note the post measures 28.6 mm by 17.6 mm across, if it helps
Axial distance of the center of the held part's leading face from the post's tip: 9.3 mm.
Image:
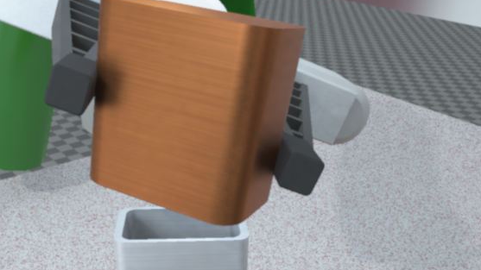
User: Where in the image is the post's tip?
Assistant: [181, 222]
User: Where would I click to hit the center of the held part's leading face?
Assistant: [180, 187]
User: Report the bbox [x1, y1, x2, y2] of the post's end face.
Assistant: [111, 205, 250, 242]
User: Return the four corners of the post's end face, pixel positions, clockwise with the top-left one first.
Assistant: [120, 207], [241, 205], [250, 239], [111, 242]
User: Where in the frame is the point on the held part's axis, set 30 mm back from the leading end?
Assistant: [201, 37]
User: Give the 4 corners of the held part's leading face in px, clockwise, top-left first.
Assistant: [78, 178], [141, 154], [275, 196], [232, 232]
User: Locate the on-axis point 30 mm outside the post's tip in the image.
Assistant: [178, 85]
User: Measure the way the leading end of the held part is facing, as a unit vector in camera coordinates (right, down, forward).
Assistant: [-0.15, 0.89, 0.43]
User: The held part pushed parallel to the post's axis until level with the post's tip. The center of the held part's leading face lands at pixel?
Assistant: [180, 227]
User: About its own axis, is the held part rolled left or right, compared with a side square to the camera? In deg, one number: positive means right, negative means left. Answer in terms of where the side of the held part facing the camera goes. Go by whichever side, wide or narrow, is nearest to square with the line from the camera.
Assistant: -26
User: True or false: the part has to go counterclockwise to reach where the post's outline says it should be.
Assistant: True.
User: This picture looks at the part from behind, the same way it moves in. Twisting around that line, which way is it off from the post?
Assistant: Clockwise.
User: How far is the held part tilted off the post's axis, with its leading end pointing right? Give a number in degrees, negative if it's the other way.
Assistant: -9
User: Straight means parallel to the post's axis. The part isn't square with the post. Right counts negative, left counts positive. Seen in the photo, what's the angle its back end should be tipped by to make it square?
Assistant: 9°
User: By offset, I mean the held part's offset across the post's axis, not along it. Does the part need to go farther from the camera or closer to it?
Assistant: Farther from the camera, by 2.6 mm.
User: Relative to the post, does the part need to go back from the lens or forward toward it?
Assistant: Back from the lens, 2.6 mm.
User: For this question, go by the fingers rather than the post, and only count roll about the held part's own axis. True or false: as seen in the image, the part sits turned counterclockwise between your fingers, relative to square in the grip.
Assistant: False
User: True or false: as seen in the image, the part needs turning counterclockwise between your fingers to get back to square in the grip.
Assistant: True
